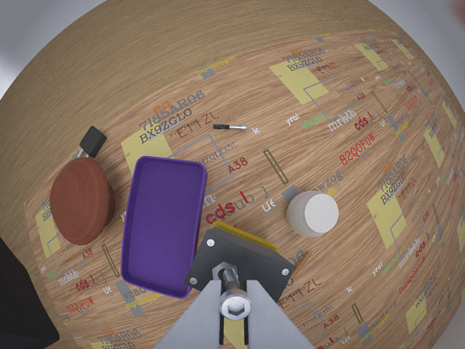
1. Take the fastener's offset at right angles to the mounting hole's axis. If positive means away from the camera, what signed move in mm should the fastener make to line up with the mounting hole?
+2 mm
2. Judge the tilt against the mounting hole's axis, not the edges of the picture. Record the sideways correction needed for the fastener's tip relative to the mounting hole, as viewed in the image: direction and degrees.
Right, 4°
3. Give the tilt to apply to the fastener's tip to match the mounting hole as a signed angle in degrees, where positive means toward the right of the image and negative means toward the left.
+4°
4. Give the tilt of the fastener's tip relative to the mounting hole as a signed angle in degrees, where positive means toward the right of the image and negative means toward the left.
-4°
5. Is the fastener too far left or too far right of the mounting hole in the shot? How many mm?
Right, 3 mm
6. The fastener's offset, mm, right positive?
3 mm
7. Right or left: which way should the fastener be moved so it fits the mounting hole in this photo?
left
